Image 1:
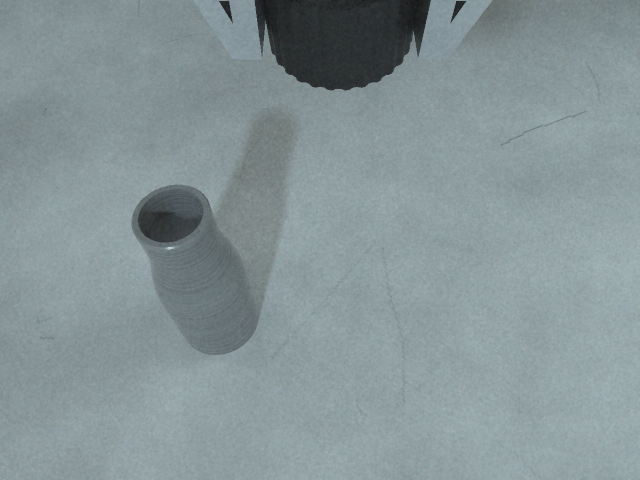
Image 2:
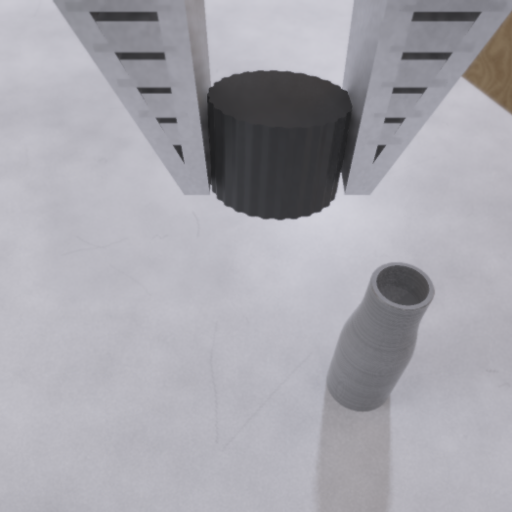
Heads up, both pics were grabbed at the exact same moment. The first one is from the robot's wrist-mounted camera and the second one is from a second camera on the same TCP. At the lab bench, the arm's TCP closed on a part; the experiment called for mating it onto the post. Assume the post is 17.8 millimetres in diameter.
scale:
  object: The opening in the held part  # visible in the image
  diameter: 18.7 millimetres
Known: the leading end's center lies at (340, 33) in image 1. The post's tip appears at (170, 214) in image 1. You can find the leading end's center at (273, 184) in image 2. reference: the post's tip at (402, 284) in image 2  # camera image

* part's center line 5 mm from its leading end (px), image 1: (340, 9)
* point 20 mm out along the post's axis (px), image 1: (141, 154)
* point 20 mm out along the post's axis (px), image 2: (427, 229)
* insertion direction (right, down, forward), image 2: [-0.03, 0.54, 0.84]
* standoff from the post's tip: 38.5 mm
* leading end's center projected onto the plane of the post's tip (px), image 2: (265, 308)
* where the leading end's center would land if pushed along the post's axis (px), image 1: (340, 178)

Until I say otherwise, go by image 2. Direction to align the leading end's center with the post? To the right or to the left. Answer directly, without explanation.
right

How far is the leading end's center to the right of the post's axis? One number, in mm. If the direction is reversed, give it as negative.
-33.7

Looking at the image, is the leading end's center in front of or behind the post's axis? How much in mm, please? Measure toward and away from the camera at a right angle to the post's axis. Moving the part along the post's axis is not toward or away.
19.9 mm in front

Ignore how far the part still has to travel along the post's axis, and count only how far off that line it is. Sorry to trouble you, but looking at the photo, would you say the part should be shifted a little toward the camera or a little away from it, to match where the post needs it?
away

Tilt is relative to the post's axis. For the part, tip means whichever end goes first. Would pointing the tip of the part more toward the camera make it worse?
Yes
